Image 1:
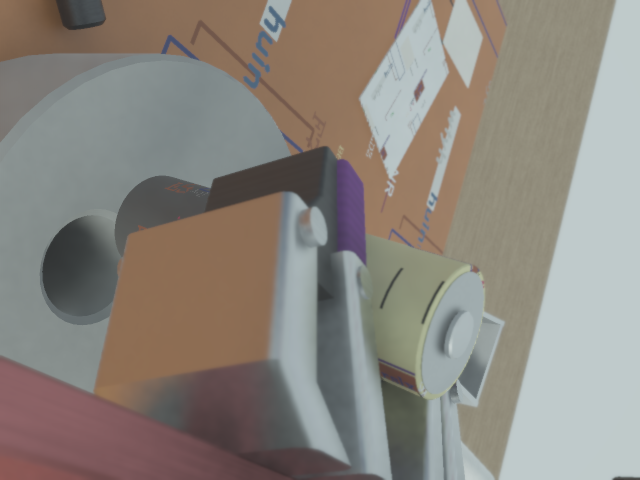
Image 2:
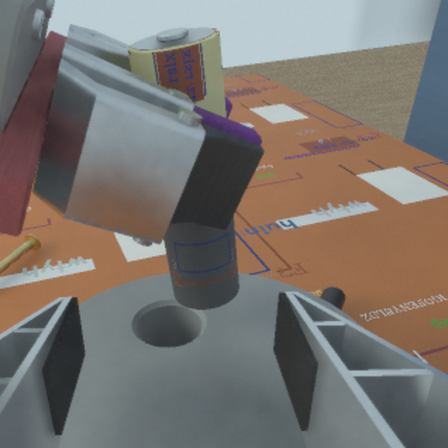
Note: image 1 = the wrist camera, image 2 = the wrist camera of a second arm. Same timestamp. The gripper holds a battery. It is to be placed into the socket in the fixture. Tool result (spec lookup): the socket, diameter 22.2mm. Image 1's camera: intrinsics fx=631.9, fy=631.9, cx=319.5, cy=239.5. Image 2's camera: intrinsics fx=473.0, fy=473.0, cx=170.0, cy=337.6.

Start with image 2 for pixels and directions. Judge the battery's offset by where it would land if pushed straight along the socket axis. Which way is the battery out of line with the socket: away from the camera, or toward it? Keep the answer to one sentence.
It is out of line away from the camera.
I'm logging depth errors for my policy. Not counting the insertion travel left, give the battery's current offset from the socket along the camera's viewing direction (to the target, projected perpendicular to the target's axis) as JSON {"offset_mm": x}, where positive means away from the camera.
{"offset_mm": 1.9}
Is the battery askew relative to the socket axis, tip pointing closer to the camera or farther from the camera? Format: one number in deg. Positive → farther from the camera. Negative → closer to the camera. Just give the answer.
0
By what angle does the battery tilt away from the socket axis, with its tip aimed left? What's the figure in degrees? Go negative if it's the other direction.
-6
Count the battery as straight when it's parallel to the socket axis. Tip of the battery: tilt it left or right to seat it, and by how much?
Left by 6°
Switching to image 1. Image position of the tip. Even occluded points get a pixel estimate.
[156, 224]
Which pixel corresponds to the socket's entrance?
[93, 267]
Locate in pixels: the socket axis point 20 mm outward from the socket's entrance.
[158, 285]
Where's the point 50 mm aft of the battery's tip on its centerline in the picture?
[346, 293]
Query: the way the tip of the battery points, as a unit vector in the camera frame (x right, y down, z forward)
[-0.78, -0.25, 0.58]
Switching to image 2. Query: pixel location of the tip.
[206, 290]
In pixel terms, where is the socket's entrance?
[169, 322]
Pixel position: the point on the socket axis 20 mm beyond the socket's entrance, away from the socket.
[165, 271]
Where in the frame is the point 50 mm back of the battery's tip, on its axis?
[185, 129]
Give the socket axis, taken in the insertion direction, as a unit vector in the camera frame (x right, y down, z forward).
[0.05, 0.75, 0.66]
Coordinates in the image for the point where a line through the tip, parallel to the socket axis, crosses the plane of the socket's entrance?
[206, 317]
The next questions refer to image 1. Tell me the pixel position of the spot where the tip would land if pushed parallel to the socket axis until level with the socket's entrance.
[121, 216]
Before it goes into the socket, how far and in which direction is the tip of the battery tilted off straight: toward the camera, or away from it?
2° away from the camera
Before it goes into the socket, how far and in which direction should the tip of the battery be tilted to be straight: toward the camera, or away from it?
2° toward the camera
